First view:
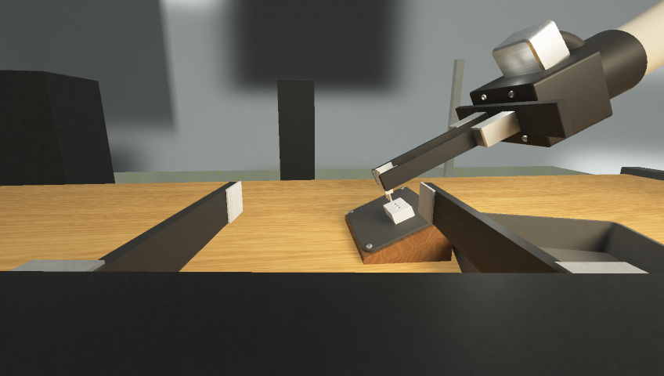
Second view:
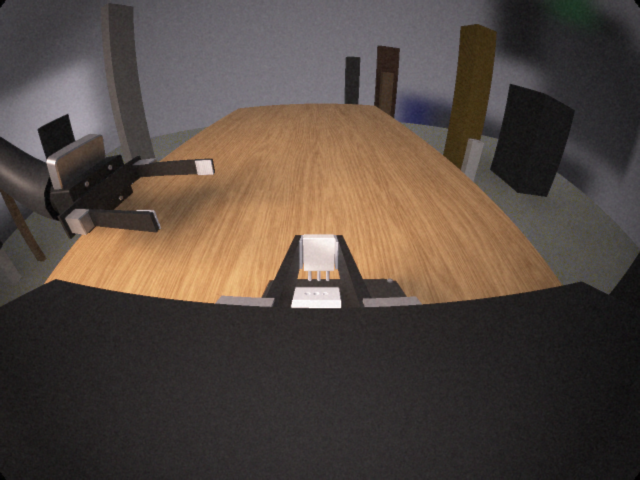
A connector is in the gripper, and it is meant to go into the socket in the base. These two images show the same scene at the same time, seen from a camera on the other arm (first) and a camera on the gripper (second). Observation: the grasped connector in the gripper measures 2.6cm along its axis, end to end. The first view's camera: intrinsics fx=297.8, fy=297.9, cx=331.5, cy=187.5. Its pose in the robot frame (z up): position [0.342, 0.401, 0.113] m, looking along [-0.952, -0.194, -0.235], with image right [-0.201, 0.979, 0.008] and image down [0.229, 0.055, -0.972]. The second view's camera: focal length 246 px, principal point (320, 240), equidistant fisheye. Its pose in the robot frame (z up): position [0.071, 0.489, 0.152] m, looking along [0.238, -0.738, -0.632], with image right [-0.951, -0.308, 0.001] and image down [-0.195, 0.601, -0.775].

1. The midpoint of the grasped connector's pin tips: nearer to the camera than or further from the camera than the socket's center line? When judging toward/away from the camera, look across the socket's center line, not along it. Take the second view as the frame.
Further
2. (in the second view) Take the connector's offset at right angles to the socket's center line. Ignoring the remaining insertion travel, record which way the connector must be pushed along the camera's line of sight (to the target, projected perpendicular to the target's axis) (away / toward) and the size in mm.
Toward, 3.2 mm
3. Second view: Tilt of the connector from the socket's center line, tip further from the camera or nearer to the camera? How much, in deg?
Further, 6°
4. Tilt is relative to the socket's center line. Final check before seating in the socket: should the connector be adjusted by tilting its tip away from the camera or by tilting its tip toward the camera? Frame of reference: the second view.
It should be adjusted by tilting its tip 6° toward the camera.
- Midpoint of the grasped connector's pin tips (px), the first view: (389, 199)
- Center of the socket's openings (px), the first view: (396, 205)
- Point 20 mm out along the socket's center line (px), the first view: (387, 184)
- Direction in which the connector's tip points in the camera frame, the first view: [0.30, 0.92, 0.26]
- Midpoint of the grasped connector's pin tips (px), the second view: (318, 280)
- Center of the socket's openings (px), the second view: (316, 293)
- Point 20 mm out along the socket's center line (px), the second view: (316, 260)
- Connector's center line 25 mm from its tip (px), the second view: (318, 238)
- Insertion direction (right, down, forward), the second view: [0.00, 0.97, 0.25]
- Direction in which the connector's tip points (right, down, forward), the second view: [0.00, 0.93, 0.36]
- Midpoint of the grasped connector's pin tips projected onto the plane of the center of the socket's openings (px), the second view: (318, 291)
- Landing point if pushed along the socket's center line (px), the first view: (392, 207)
